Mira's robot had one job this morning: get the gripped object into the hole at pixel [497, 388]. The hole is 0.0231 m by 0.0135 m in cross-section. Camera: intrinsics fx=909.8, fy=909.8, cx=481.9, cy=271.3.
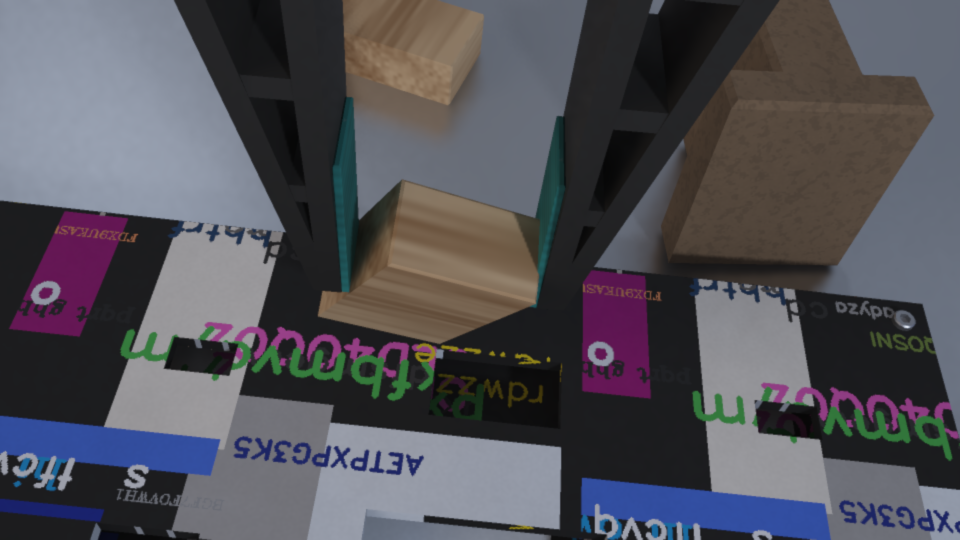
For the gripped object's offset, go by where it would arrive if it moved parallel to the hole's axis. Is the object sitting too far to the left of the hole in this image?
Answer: Yes
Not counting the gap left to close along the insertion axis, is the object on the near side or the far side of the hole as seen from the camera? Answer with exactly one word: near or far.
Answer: far
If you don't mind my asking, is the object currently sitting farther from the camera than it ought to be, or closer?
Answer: farther
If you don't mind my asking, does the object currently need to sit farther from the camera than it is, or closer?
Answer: closer
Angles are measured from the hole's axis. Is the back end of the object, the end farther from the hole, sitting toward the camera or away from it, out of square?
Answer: Toward the camera
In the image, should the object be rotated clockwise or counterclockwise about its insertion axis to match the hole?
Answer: clockwise
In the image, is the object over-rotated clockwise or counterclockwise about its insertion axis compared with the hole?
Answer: counterclockwise
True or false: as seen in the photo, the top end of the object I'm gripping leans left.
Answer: False
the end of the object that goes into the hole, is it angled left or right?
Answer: left
